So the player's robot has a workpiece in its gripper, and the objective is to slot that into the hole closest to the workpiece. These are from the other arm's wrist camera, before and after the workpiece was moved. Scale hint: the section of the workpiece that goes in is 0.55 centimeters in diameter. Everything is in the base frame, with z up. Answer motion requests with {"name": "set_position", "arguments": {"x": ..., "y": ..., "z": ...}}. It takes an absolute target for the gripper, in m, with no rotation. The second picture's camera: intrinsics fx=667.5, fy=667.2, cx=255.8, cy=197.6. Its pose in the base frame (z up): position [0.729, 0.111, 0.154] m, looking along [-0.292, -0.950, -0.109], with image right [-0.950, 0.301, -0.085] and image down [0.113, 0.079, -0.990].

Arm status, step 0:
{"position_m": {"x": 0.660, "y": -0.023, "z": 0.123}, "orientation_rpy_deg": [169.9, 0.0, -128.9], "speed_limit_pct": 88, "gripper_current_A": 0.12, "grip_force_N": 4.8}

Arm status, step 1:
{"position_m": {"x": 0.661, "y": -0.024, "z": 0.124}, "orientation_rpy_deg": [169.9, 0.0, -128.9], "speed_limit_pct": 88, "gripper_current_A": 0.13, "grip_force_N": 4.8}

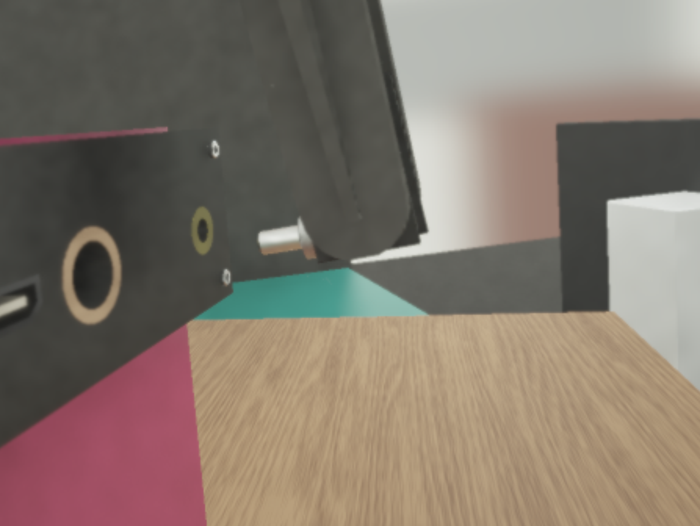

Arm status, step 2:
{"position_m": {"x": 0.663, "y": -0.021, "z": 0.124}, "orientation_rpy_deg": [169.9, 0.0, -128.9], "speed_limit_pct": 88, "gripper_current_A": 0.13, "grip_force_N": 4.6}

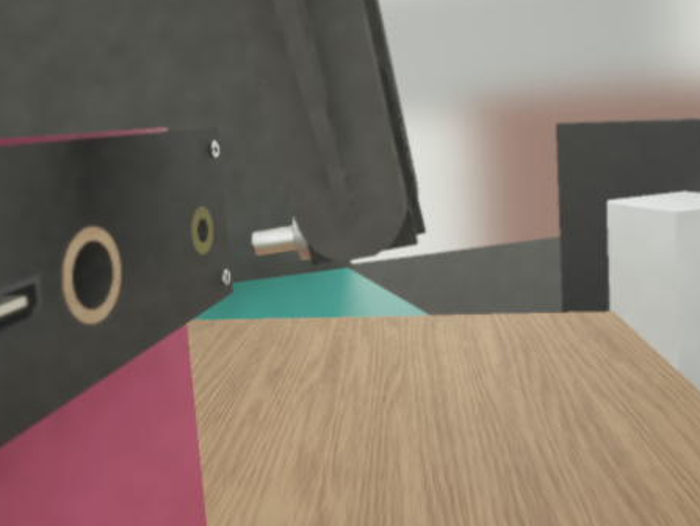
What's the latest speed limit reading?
88%
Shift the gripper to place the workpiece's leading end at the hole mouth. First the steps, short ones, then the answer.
Now at {"x": 0.663, "y": -0.021, "z": 0.124}
Move by {"x": 0.009, "y": -0.011, "z": 0.003}
x: 0.663 + 0.009 = 0.672
y: -0.021 - 0.011 = -0.032
z: 0.124 + 0.003 = 0.127
Answer: {"name": "set_position", "arguments": {"x": 0.672, "y": -0.032, "z": 0.127}}
